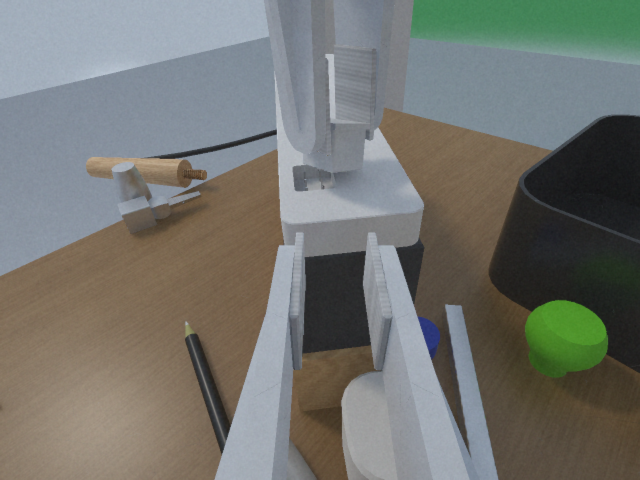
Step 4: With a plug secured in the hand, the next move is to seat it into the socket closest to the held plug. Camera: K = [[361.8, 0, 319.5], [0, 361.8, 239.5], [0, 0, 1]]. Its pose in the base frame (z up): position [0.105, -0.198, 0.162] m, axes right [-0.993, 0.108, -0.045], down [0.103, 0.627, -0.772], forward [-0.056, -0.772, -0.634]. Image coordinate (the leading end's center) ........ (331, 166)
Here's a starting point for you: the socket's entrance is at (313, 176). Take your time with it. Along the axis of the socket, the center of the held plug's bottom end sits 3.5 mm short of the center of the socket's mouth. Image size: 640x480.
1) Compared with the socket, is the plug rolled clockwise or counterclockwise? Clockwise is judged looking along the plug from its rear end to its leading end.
Counterclockwise
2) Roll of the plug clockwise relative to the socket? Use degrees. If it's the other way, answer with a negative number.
-30
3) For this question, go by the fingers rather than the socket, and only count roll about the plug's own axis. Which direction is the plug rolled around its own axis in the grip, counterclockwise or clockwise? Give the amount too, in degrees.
Clockwise, 1°
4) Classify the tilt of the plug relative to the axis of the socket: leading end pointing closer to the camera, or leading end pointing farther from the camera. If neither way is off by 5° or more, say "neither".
Closer
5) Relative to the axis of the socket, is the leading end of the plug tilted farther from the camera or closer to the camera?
Closer
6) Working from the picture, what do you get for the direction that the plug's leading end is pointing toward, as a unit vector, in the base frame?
[0.12, 0.29, -0.95]
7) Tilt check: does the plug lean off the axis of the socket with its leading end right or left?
Left
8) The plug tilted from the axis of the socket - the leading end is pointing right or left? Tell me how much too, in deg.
Left, 5°
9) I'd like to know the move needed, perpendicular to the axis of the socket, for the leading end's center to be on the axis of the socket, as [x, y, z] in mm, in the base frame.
[6.9, -0.2, 0.0]
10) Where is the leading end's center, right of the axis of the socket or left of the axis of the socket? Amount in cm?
Right, 0.69 cm
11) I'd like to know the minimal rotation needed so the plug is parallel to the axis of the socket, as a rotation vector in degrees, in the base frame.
[-17, 7, 0]
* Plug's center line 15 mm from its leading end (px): (334, 123)
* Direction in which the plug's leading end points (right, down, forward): [-0.04, 0.93, 0.37]
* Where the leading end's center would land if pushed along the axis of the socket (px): (332, 174)
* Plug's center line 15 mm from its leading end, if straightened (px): (330, 126)
